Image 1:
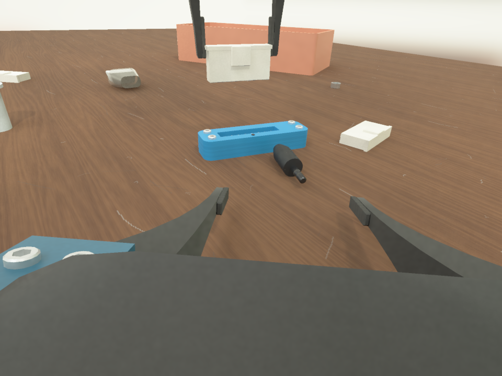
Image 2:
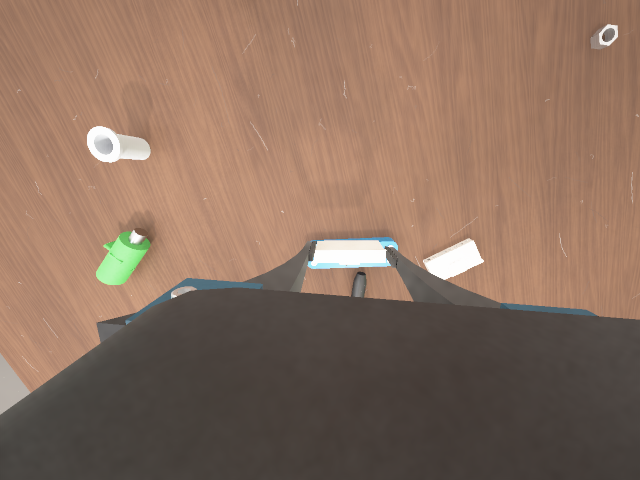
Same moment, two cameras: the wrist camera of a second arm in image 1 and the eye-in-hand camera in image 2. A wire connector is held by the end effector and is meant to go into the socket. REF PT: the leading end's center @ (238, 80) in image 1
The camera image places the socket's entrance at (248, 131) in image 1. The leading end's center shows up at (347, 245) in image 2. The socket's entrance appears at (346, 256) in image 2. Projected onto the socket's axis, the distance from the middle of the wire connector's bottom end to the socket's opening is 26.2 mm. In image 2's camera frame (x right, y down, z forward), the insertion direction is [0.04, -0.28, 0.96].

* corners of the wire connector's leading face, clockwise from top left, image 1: (207, 80), (264, 77), (269, 79), (209, 83)
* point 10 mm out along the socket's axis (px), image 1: (249, 114)
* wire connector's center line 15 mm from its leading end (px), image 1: (238, 52)
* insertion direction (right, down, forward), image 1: [-0.03, 0.87, 0.50]
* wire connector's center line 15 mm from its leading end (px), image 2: (349, 253)
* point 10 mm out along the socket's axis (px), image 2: (347, 261)
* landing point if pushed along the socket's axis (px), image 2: (344, 234)
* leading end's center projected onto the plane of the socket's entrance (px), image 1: (238, 122)
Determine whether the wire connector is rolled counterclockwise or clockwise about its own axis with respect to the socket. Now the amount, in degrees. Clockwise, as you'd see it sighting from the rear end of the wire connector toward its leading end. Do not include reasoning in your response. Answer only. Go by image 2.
clockwise, 1.9 degrees
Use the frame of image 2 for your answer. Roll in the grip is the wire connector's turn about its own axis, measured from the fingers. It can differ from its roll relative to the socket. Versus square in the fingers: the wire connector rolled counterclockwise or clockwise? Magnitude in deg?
counterclockwise, 4.5 degrees
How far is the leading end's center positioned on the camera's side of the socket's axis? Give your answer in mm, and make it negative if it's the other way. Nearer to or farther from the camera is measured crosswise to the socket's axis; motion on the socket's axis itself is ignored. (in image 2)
16.3
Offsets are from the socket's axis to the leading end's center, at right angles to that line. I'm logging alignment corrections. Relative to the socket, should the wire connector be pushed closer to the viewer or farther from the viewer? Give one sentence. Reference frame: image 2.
It should be pushed farther from the viewer.
